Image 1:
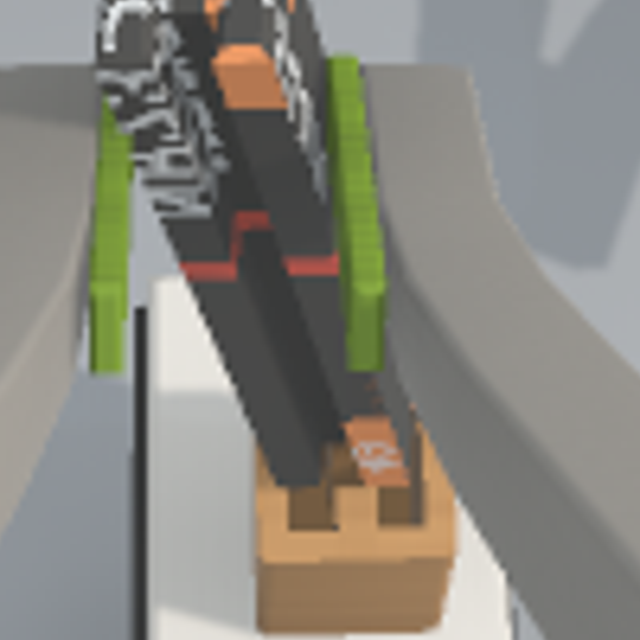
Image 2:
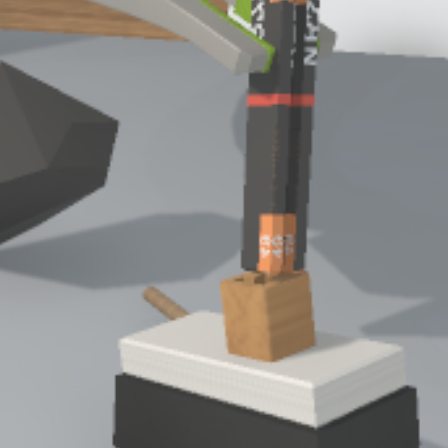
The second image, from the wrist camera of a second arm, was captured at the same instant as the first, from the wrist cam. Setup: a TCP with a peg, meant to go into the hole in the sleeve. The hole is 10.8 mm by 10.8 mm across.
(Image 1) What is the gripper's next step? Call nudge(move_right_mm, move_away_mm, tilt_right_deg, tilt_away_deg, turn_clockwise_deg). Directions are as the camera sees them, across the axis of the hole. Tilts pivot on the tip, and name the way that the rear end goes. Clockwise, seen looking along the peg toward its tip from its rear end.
nudge(0.9, -2.3, 11, 1, -5)
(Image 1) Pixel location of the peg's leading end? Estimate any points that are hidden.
[347, 426]
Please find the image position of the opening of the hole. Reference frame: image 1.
[354, 462]
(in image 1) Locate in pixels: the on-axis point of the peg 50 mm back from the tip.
[236, 117]
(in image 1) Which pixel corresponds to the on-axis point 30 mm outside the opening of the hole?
[374, 300]
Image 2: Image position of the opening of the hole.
[264, 277]
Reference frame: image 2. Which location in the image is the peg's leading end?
[272, 271]
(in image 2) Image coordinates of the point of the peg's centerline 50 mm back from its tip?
[282, 51]
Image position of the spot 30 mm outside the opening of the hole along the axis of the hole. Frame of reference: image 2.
[250, 150]
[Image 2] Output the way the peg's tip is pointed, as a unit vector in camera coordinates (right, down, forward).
[-0.01, 0.98, 0.19]
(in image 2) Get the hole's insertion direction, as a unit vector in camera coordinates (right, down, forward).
[0.15, 0.95, 0.28]
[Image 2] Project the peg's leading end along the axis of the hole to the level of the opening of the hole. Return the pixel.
[273, 277]
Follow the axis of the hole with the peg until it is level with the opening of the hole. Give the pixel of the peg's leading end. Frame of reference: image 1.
[346, 433]
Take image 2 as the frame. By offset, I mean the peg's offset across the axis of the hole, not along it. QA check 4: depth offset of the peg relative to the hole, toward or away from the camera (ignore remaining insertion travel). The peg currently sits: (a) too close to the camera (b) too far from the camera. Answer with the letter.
a
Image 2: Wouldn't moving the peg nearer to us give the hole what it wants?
No
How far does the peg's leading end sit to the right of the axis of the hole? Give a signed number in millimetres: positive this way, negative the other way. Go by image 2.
2.1
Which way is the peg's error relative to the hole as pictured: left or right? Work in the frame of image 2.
Right
